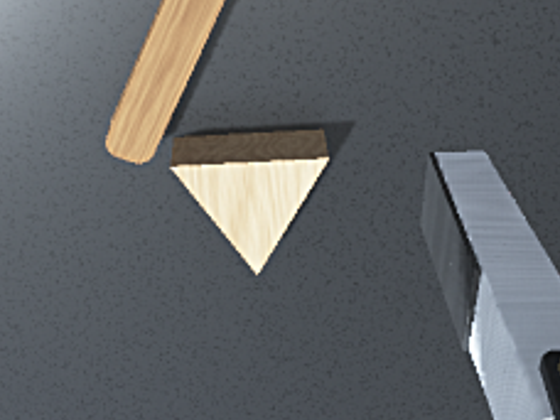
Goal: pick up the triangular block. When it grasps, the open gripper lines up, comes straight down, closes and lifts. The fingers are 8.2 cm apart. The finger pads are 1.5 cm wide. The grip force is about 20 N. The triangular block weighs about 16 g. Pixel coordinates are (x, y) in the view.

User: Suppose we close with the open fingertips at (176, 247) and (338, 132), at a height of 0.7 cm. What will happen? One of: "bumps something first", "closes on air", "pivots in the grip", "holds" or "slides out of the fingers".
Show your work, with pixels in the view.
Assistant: Way in: clear.
The fingers overlap it by 1.1 cm from their tips.
Width at the pads: 5.2 cm
Once gripped, the pads press on it about 5° from head-on.
Weight: about 16 g
Center of mass: (251, 186), 0.9 cm horizontally from the middle of where it's gripped
The pads can hold that.
Answer: holds
